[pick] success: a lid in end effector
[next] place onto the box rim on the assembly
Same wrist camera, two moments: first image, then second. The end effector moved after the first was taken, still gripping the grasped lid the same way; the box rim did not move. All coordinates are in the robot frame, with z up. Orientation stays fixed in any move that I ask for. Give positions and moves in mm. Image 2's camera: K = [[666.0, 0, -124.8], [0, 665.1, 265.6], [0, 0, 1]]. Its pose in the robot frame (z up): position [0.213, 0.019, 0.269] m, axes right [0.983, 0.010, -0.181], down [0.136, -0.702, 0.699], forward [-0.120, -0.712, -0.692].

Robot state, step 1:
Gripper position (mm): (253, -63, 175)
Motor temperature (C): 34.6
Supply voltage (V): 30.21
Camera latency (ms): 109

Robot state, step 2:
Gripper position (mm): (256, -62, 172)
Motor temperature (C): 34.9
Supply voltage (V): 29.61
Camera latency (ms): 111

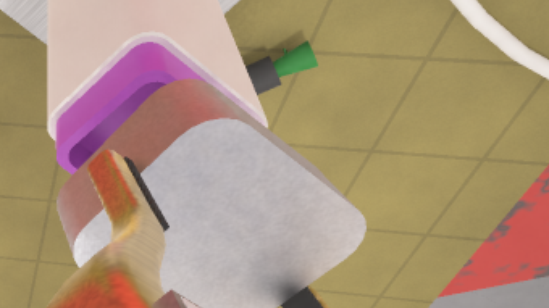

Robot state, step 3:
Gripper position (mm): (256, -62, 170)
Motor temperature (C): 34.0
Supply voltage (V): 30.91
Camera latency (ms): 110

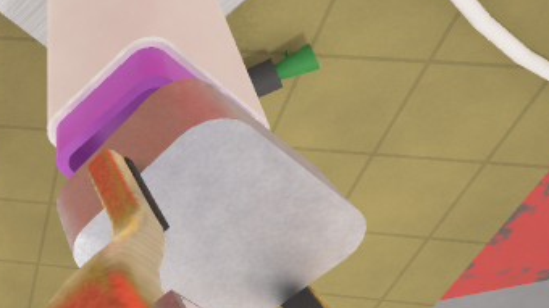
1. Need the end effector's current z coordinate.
170 mm

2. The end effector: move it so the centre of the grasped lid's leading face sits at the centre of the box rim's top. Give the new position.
(254, -65, 156)

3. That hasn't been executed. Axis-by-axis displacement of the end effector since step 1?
(3, 1, -5)

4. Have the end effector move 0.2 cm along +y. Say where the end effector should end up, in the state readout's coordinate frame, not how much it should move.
(256, -60, 170)
